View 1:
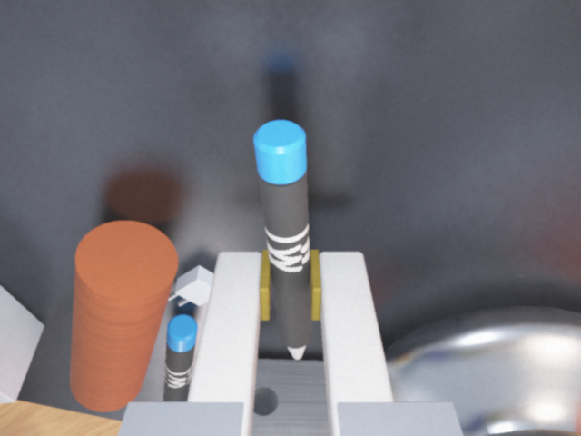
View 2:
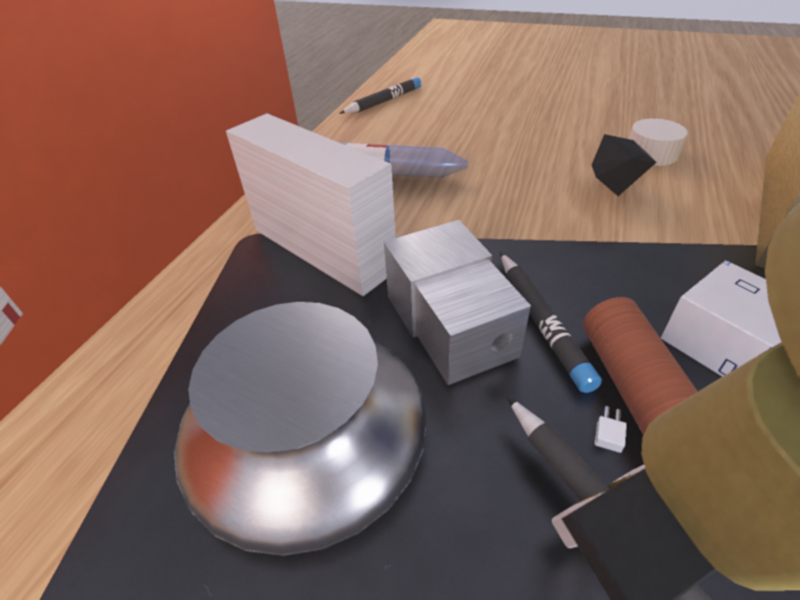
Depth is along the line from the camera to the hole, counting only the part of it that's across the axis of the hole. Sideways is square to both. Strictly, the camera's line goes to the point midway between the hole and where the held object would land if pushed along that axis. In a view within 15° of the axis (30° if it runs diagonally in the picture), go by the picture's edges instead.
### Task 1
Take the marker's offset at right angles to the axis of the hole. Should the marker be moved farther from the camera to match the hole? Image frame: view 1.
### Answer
No
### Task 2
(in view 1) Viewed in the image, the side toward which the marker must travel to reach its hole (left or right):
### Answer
Left
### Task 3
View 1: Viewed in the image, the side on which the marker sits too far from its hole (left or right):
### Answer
Right
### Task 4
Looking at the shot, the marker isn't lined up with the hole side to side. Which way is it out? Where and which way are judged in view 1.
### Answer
Right
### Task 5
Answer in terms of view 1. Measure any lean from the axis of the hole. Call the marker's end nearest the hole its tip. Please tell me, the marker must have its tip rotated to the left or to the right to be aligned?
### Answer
To the left.
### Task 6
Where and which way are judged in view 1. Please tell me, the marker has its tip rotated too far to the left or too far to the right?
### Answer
Too far to the right.
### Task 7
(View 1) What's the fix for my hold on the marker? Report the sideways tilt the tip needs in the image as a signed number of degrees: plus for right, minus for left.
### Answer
-6°
